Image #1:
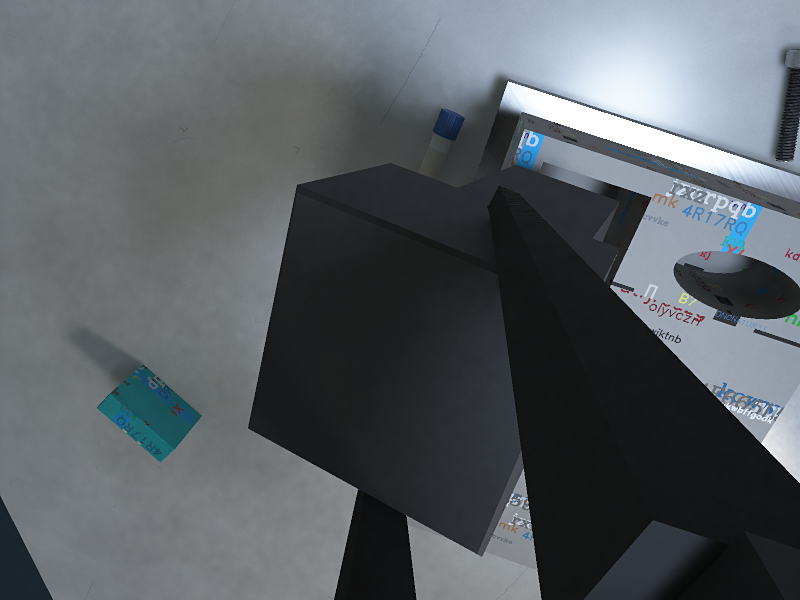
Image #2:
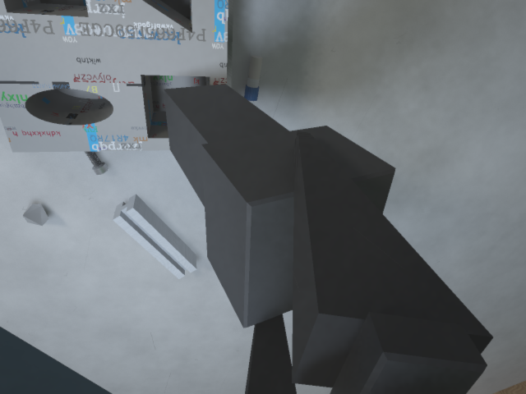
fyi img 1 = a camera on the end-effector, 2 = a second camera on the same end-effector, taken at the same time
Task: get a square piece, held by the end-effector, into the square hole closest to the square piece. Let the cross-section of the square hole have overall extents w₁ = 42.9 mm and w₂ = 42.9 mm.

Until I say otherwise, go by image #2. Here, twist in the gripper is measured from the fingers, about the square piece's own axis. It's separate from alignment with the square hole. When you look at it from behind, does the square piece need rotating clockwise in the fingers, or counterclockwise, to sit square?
clockwise

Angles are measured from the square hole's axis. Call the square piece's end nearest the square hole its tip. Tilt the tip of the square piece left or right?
Right

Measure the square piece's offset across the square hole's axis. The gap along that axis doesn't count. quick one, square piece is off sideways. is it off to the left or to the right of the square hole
to the right
